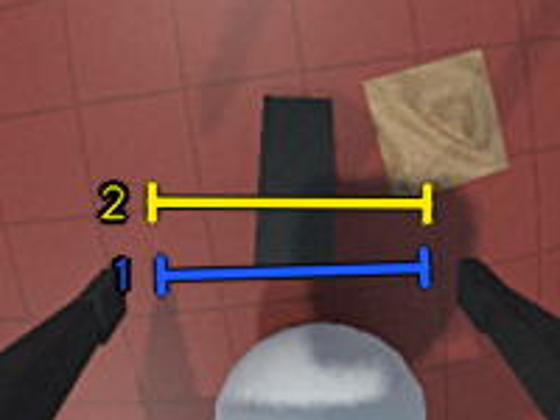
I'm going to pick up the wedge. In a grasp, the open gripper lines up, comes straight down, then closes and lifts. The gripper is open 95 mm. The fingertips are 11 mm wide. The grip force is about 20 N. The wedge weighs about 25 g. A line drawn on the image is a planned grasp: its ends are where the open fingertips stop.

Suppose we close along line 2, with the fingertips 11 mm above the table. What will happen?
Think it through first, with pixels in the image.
Open fingertips: (152, 202) and (427, 203)
Way in: clear.
The fingers overlap it by 24 mm from their tips.
Width at the pads: 23 mm
Once gripped, the pads press on it head-on.
Weight: about 25 g
Center of mass: (294, 198), 3 mm horizontally from the middle of where it's gripped
The pads can hold that.
Answer: It's held firmly, and lifts cleanly.
